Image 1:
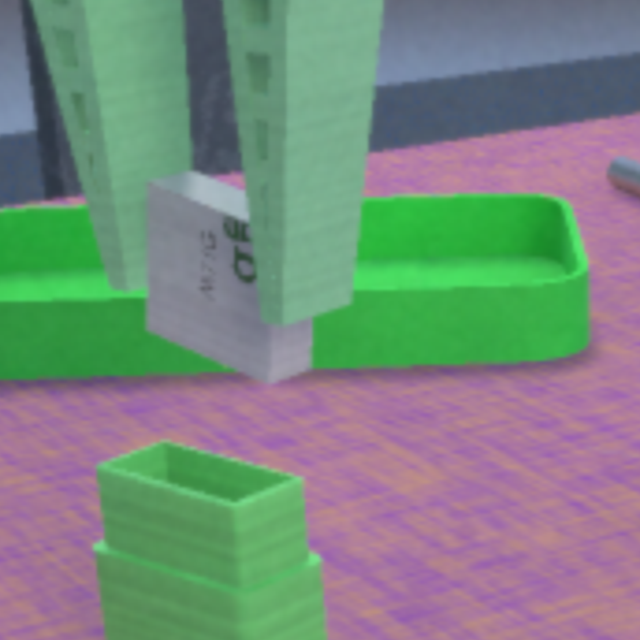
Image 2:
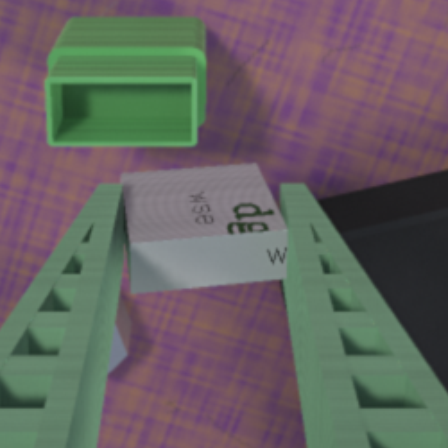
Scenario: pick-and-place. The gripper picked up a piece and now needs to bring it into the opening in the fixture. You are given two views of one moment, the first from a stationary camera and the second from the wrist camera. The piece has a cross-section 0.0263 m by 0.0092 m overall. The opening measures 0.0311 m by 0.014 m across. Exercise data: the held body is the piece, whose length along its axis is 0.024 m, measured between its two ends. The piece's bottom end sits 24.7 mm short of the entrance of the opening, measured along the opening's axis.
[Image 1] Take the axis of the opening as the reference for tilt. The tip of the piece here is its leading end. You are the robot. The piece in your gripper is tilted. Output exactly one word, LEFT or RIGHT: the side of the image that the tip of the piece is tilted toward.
LEFT

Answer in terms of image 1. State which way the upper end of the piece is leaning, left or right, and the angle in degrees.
Right, 6.1 degrees

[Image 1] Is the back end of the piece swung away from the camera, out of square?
No

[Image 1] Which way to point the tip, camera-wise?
Toward the camera.

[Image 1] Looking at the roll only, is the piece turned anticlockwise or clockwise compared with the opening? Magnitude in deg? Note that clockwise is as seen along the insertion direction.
0.0 deg

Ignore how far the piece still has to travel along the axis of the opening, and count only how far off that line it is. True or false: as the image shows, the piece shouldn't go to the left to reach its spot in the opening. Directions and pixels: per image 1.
False

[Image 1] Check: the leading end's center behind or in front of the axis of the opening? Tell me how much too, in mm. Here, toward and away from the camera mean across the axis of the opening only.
15 mm in front

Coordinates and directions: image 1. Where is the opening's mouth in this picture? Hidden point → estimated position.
x=198, y=471

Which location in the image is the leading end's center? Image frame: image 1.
x=228, y=349

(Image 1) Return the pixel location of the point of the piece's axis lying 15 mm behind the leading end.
x=230, y=257

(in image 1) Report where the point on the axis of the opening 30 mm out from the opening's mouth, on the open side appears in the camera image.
x=180, y=293

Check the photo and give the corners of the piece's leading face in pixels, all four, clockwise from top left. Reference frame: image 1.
x=146, y=330, x=189, y=316, x=310, y=369, x=268, y=384

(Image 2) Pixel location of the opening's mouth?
x=121, y=113

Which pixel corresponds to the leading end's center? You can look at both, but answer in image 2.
x=189, y=190

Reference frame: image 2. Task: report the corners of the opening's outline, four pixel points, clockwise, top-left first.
x=50, y=83, x=191, y=83, x=191, y=142, x=52, y=142

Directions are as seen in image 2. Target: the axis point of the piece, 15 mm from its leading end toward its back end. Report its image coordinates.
x=201, y=232

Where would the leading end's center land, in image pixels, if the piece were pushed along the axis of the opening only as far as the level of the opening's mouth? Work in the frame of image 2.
x=191, y=134

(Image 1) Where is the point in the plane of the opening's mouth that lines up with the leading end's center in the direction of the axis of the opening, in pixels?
x=241, y=499
